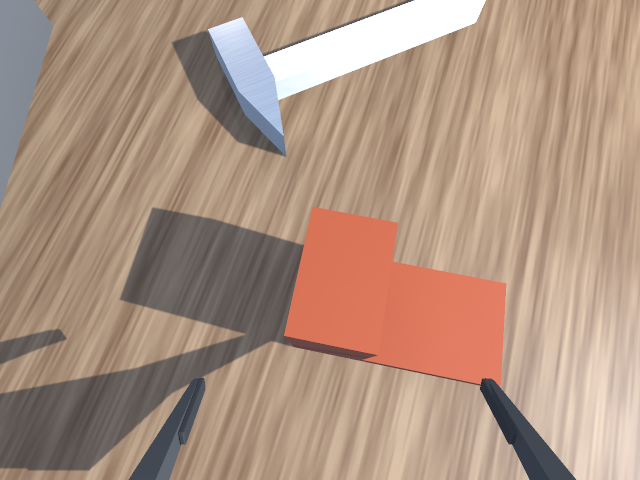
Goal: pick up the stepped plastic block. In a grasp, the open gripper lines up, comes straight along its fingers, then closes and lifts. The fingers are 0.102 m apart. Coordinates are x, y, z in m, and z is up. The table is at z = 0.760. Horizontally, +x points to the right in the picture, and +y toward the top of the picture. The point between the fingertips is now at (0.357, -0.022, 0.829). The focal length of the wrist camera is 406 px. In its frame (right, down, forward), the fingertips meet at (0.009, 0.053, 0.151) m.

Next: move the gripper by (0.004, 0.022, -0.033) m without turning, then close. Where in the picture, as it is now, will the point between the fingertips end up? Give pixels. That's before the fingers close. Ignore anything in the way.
(345, 331)

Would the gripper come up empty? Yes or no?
No

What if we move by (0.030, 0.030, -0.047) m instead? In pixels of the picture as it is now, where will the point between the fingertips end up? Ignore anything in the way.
(396, 318)

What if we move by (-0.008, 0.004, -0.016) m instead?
(320, 372)
